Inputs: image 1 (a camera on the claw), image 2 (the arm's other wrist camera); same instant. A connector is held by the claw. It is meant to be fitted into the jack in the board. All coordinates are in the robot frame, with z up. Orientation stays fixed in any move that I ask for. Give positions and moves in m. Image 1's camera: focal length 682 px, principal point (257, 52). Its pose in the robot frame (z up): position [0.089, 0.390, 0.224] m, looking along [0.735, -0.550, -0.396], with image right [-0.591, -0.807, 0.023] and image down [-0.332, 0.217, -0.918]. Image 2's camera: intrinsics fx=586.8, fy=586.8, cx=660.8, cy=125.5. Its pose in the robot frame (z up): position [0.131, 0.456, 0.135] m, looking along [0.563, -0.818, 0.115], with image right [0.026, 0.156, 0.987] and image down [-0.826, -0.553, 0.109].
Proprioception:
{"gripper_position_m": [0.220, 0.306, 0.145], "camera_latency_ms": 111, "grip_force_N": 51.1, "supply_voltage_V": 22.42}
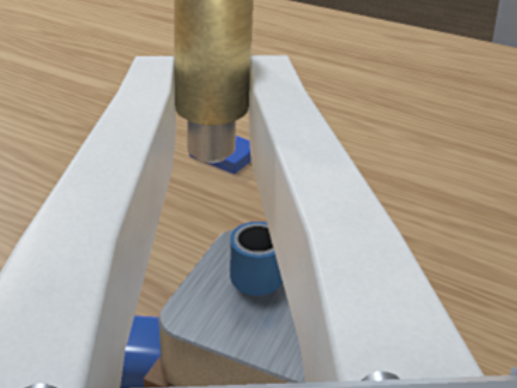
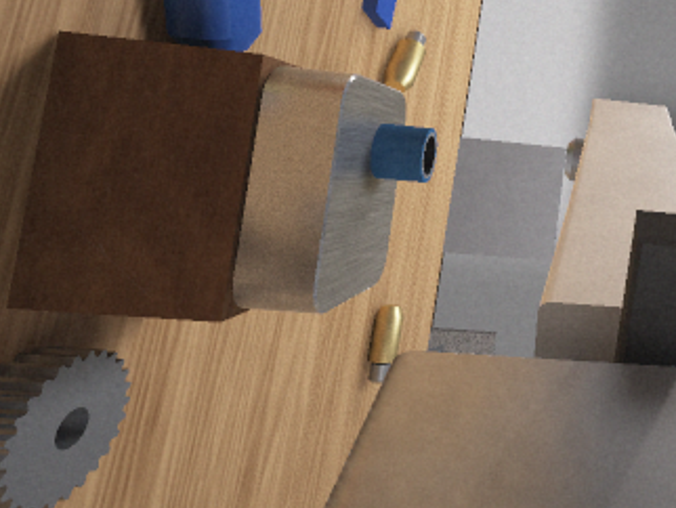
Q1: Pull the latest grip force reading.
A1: 51.1 N
